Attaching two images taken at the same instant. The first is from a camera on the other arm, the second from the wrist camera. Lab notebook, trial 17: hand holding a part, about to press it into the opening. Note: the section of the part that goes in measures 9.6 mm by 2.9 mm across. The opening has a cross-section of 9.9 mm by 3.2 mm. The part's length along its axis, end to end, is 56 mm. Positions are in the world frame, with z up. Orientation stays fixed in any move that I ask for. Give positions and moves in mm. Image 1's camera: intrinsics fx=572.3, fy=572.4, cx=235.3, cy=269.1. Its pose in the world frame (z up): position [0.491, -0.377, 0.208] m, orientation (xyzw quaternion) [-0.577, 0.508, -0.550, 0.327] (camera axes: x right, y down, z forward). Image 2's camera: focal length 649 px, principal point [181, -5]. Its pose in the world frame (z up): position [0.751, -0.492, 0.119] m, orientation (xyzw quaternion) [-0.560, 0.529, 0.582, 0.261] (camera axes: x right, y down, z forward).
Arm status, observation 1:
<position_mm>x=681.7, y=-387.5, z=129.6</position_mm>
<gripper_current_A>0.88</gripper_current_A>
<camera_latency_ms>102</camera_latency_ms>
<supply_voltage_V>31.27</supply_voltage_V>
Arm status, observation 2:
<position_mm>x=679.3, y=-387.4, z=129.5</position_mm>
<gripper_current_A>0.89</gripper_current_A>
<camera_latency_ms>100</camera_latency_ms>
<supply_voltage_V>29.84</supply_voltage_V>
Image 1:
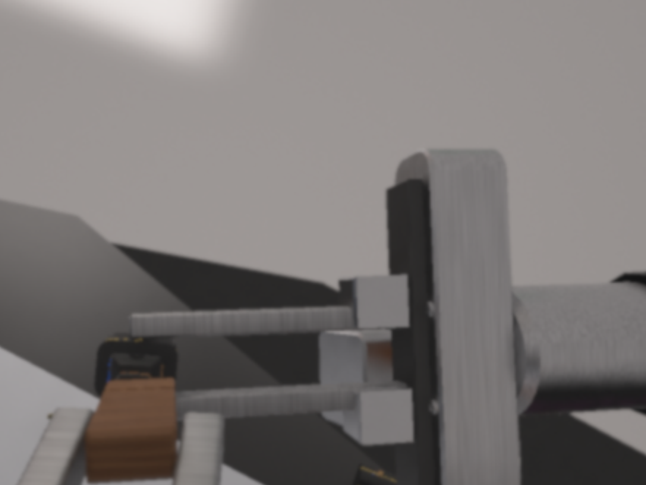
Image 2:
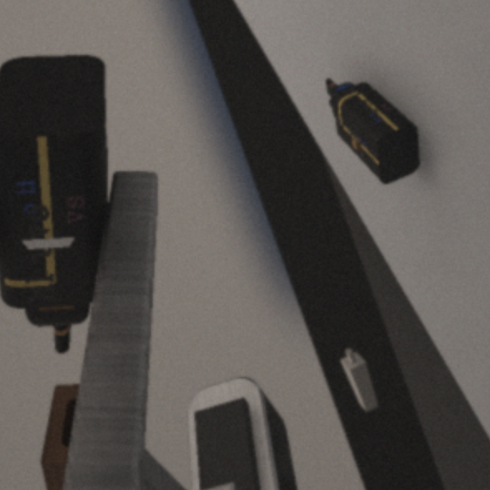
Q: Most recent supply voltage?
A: 29.84 V

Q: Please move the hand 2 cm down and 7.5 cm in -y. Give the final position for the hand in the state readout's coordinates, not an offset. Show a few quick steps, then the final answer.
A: Now at x=679.3, y=-387.4, z=129.5
Move by x=0.0, y=-75.0, z=-20.0
x: 679.3 + 0.0 = 679.3
y: -387.4 - 75.0 = -462.4
z: 129.5 - 20.0 = 109.5
=> x=679.3, y=-462.4, z=109.5

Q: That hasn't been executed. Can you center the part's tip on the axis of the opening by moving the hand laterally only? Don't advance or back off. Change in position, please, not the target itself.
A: x=0.0, y=-3.2, z=1.3

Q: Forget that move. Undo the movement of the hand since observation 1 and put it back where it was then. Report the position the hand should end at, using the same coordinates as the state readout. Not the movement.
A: x=681.7, y=-387.5, z=129.6
